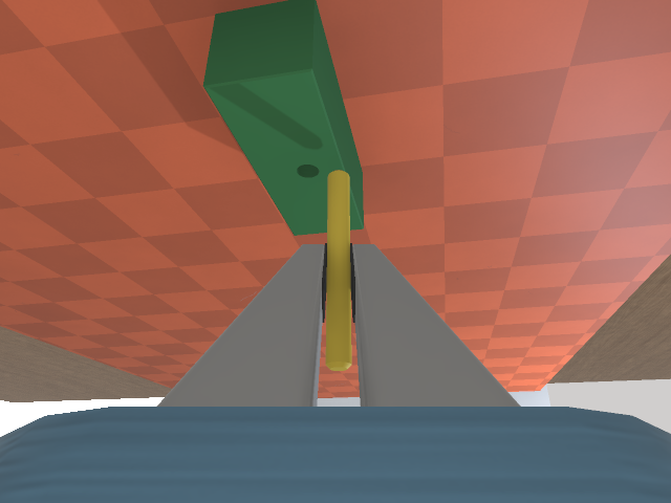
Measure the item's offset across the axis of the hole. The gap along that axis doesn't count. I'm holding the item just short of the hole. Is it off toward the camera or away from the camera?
It's off toward the camera.
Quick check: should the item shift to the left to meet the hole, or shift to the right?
It should shift to the left.
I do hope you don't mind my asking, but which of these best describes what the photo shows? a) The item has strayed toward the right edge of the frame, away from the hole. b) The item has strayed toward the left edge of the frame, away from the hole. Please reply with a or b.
a
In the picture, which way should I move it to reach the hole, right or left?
left
